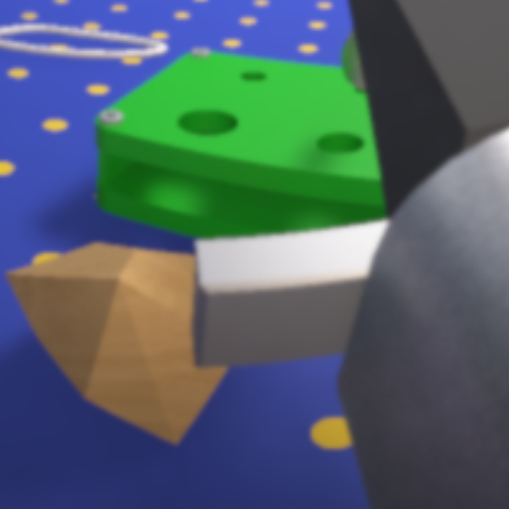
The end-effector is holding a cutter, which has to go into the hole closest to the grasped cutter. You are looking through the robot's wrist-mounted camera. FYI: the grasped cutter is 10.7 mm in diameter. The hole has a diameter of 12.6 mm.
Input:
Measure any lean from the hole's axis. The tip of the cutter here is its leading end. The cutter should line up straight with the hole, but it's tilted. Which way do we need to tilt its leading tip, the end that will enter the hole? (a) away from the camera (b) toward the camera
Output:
b

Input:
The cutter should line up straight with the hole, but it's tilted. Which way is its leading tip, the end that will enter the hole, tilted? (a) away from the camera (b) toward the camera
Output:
a

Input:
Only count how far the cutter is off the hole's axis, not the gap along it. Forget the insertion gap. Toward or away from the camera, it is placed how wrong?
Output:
Too far away from the camera

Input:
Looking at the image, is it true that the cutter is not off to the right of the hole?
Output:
No

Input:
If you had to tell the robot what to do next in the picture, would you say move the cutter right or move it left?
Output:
I'd say move it left.

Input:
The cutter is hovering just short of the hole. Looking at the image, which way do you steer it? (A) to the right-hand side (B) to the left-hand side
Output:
B
